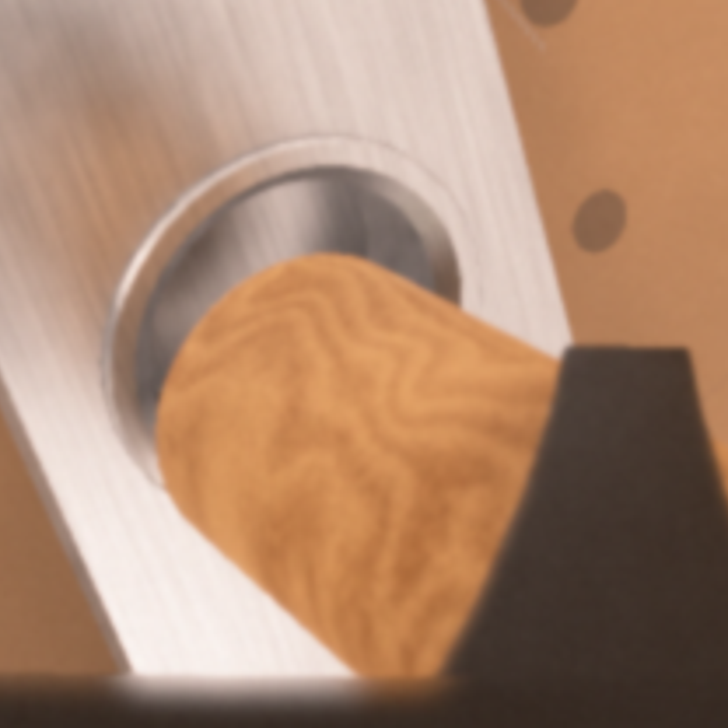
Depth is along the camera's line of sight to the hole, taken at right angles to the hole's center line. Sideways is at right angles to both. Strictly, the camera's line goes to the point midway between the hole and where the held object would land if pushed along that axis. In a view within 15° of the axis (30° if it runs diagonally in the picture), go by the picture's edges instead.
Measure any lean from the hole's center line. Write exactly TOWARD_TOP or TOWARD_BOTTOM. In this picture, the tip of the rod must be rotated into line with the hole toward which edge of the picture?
TOWARD_TOP
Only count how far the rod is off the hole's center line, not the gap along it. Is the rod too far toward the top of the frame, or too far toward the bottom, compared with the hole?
Too far toward the bottom
